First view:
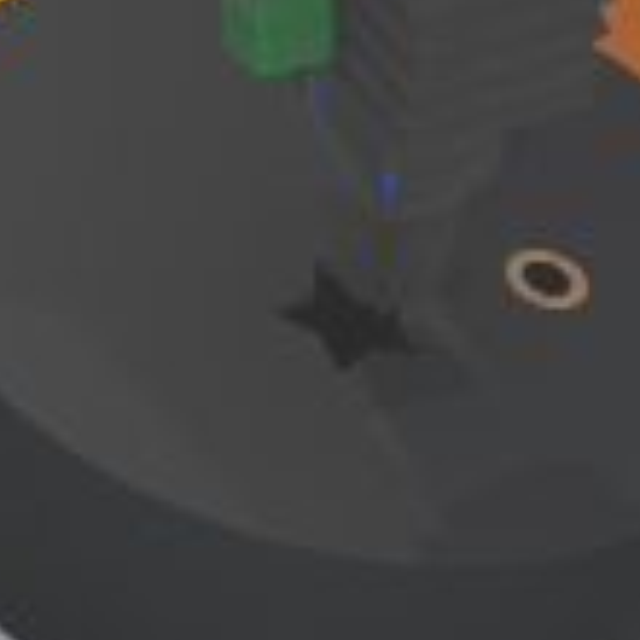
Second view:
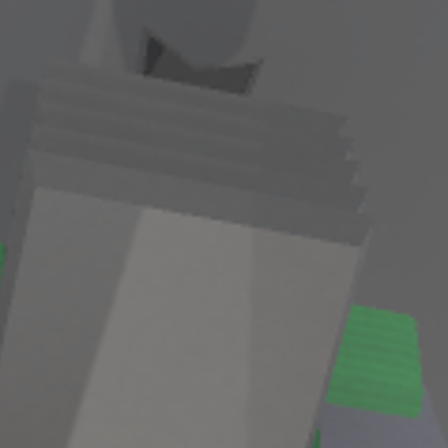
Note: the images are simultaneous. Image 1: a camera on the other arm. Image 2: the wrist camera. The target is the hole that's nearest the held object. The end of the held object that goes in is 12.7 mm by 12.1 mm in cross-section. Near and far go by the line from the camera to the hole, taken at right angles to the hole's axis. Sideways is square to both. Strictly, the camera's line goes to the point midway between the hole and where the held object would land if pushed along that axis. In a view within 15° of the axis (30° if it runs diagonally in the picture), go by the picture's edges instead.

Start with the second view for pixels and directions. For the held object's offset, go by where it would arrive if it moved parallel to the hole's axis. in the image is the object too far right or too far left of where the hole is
too far left
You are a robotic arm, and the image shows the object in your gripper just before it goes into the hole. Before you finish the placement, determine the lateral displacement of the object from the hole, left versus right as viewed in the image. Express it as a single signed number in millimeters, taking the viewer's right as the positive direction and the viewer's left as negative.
-2.8 mm
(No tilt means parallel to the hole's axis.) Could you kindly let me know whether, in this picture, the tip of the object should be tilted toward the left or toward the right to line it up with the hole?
The tip should be tilted toward the right.
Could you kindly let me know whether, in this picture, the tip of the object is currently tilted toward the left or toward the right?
The tip is tilted toward the left.
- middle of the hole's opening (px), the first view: [354, 315]
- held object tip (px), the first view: [384, 298]
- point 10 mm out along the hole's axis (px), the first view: [375, 246]
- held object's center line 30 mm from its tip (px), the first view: [409, 77]
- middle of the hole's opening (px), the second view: [183, 119]
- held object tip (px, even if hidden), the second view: [150, 115]
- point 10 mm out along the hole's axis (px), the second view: [167, 155]
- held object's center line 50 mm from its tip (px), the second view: [145, 409]
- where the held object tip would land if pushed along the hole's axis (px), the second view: [154, 107]
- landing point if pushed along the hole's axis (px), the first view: [379, 314]
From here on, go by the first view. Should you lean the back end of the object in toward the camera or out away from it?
away
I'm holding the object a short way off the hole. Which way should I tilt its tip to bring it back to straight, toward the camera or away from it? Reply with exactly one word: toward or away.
toward
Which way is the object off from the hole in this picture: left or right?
right
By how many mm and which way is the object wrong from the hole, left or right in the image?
2.5 mm right
